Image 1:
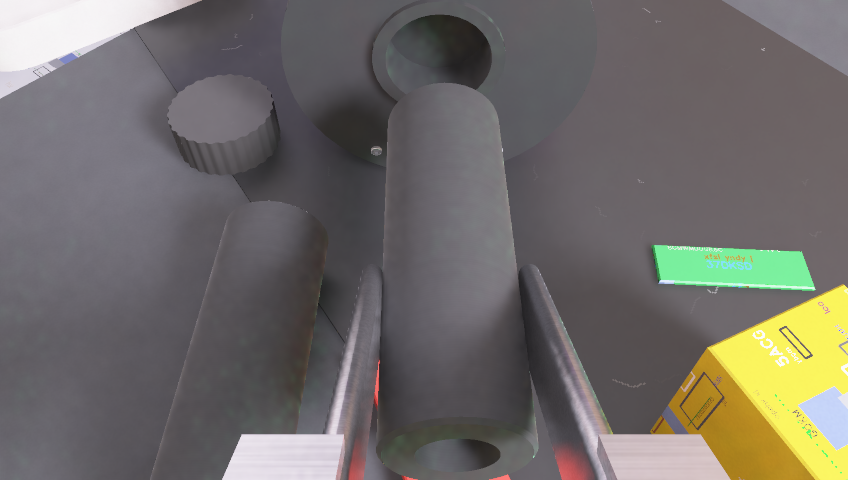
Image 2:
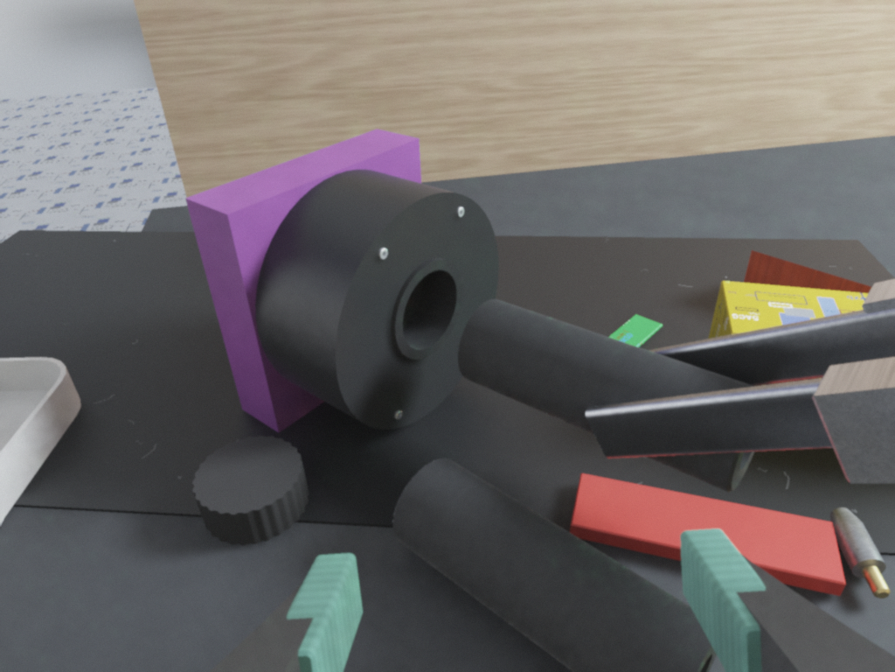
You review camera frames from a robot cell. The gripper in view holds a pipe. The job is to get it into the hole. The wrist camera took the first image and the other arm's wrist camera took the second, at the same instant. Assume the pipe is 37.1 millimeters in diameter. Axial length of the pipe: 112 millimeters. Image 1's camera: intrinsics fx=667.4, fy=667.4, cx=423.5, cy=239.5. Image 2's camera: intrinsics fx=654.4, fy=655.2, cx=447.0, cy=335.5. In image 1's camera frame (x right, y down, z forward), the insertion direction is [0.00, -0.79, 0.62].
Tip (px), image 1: (443, 128)
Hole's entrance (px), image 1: (438, 61)
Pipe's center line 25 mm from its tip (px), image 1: (445, 181)
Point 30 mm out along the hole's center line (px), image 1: (440, 118)
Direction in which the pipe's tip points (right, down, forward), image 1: [-0.01, -0.77, 0.63]
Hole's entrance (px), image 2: (430, 310)
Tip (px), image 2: (484, 340)
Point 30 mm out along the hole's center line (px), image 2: (484, 332)
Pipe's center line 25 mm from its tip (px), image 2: (533, 358)
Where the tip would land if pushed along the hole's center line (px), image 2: (433, 319)
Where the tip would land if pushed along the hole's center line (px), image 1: (441, 73)

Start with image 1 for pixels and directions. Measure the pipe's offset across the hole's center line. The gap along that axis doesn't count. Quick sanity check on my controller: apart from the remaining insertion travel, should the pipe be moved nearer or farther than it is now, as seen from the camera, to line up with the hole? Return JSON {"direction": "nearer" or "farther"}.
{"direction": "nearer"}

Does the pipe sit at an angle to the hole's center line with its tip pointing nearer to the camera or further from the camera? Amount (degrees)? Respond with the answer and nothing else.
1 deg further

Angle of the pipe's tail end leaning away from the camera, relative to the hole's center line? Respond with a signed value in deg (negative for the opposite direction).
-1

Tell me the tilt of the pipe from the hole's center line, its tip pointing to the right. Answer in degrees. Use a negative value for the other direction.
-1

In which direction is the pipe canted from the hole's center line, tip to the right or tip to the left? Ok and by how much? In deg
1 deg left

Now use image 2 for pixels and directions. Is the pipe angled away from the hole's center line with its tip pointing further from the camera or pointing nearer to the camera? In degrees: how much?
0 deg

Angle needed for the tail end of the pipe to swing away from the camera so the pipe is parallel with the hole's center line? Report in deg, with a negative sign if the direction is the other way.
0
